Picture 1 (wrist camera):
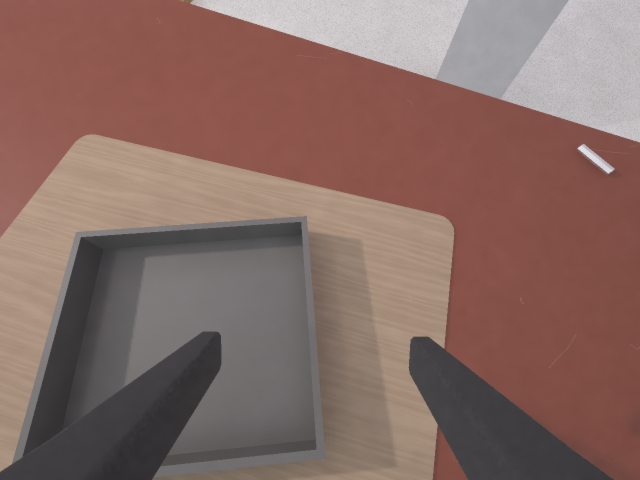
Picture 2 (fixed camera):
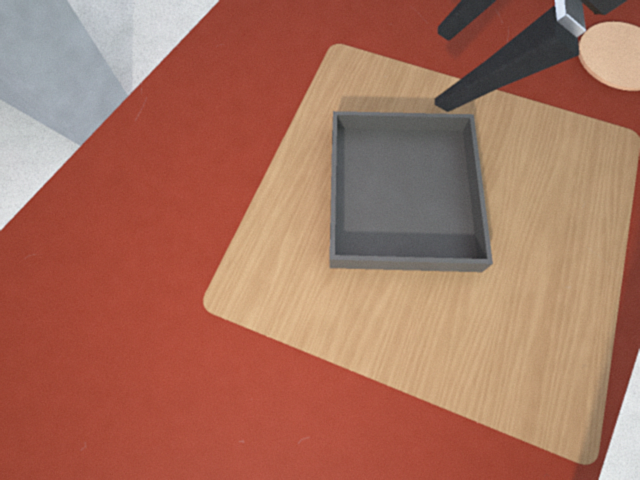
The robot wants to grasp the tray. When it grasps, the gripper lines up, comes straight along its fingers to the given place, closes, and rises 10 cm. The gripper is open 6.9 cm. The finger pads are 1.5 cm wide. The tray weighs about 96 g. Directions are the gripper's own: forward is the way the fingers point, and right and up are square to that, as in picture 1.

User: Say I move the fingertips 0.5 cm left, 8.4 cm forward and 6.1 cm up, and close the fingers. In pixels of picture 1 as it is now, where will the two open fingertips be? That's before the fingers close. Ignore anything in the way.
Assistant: (256, 192) and (366, 195)

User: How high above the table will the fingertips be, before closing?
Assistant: 4.0 cm

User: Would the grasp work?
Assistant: No
